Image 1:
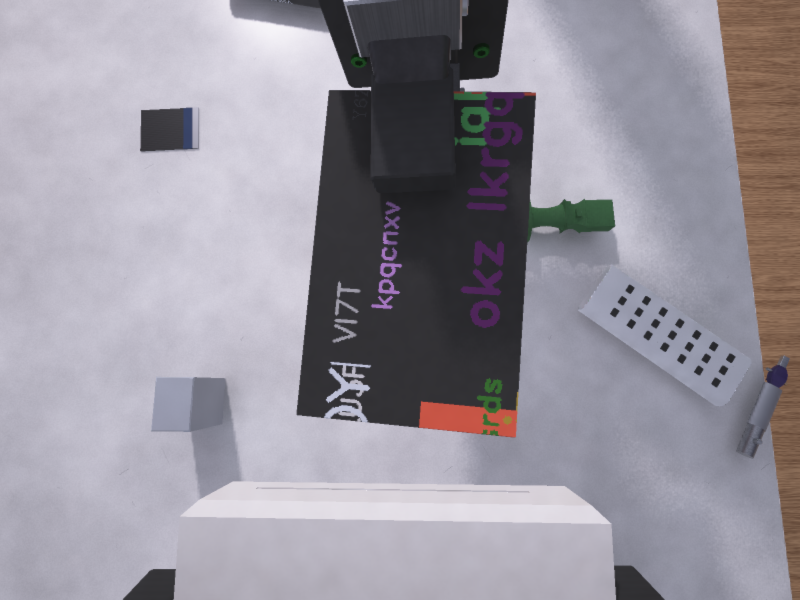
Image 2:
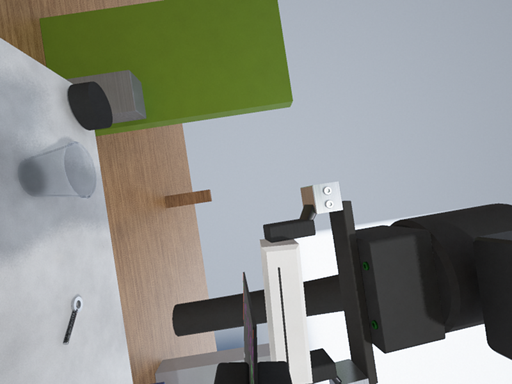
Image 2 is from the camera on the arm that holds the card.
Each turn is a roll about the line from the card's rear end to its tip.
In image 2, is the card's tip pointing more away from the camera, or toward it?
away
